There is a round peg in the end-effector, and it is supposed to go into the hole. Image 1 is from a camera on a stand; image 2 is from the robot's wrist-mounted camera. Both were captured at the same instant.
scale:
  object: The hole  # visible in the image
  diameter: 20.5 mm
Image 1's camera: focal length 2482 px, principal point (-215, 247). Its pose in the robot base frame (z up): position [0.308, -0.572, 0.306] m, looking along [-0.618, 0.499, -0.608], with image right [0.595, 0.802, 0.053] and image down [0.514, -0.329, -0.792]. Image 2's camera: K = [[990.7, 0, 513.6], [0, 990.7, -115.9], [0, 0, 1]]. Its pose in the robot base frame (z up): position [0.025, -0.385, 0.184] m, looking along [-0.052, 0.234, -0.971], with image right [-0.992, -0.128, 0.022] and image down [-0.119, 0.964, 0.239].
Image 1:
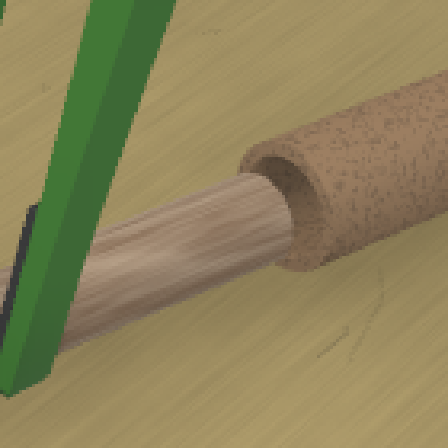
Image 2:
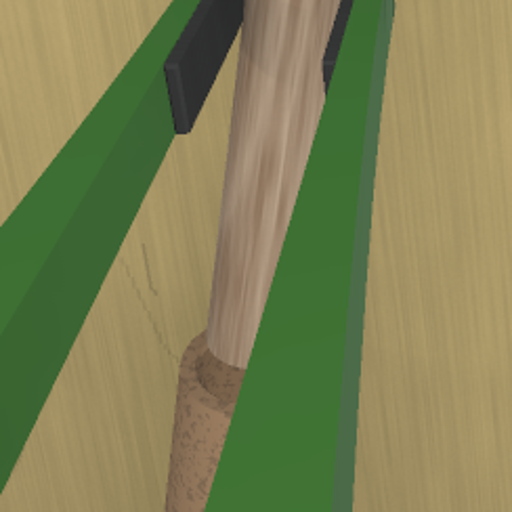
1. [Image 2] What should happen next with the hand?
It's lined up and straight, so guide it straight in.

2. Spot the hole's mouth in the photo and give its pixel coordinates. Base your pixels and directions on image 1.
(283, 207)

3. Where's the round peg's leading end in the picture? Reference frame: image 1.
(262, 216)

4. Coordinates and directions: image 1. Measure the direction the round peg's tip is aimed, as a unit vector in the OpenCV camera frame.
[0.83, -0.31, 0.47]

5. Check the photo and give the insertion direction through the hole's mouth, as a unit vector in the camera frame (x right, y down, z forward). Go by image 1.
[0.83, -0.31, 0.47]

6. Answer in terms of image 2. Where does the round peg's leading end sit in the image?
(255, 338)

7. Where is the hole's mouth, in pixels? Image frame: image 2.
(252, 363)

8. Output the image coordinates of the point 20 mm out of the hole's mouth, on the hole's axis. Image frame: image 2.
(263, 276)

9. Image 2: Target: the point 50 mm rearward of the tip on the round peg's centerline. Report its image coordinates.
(285, 109)

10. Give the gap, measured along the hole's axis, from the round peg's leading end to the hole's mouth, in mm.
5.7 mm

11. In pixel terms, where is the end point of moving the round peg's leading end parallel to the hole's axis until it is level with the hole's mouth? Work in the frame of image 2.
(252, 362)

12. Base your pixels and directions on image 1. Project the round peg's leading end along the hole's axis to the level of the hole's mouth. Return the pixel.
(283, 207)
